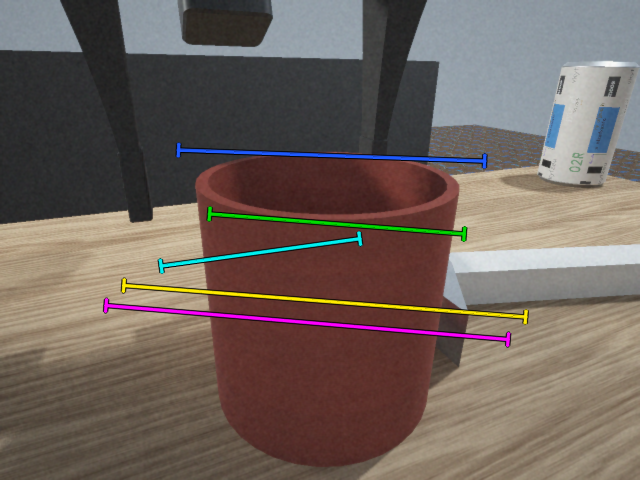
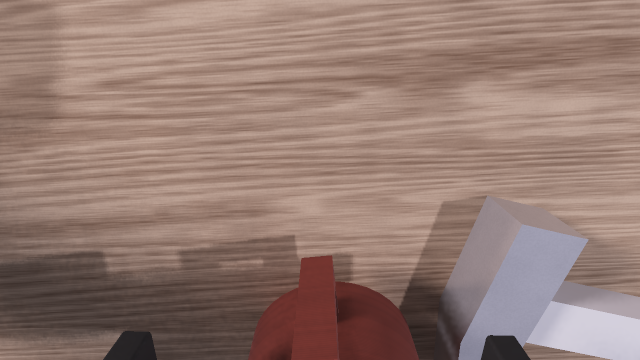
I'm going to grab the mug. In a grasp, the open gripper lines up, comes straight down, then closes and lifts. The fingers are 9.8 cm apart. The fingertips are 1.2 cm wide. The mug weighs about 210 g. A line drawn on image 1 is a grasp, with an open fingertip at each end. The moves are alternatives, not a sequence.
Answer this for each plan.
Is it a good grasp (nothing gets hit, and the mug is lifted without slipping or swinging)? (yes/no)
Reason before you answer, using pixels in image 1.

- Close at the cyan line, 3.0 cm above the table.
Open fingertips: (161, 266) and (359, 238)
Way in: clear.
The fingers overlap it by 3.8 cm from their tips.
Width at the pads: 1.2 cm
Once gripped, the pads press on it head-on.
Weight: about 210 g
Center of mass: (317, 294), 5.3 cm horizontally from the middle of where it's gripped
The pads can hold that.
Answer: yes

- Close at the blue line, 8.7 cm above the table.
Open fingertips: (178, 150) and (484, 161)
Way in: clear.
Between the pads: nothing. They close 0.6 cm short of it.
Answer: no

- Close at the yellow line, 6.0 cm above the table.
Open fingertips: (123, 285) and (525, 316)
Way in: clear.
The fingers overlap it by 2.0 cm from their tips.
They meet a corner or a slope.
That's too steep for friction to hold.
Answer: no

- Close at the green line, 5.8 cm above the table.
Open fingertips: (209, 213) and (464, 234)
Way in: clear.
The fingers overlap it by 2.3 cm from their tips.
Width at the pads: 7.6 cm
Once gripped, the pads press on it about 20° from head-on.
Weight: about 210 g
Center of mass: (317, 294), 1.4 cm horizontally from the middle of where it's gripped
The pads can hold that.
Answer: yes
